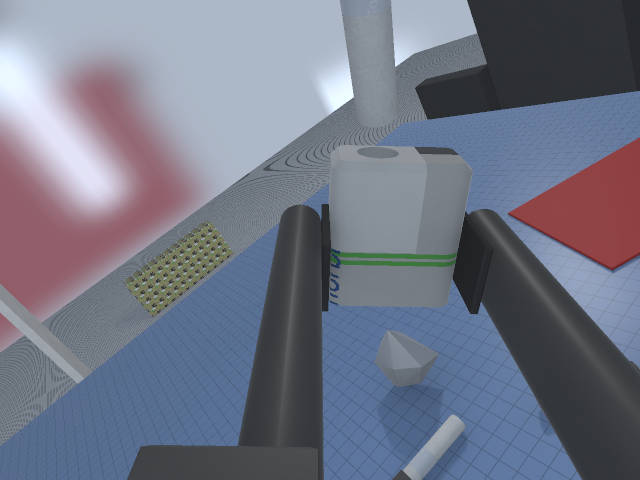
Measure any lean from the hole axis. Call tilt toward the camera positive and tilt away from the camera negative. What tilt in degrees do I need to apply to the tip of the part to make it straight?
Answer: +20°
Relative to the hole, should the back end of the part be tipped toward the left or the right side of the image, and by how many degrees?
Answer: Toward the right side, 9 degrees
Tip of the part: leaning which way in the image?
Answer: Right
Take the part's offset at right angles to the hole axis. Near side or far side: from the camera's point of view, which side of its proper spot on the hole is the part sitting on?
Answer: Near side
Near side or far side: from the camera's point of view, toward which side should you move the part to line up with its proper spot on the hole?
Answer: Far side
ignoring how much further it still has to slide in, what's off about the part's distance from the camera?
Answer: it's too close
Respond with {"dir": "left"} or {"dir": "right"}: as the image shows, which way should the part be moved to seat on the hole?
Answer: {"dir": "right"}
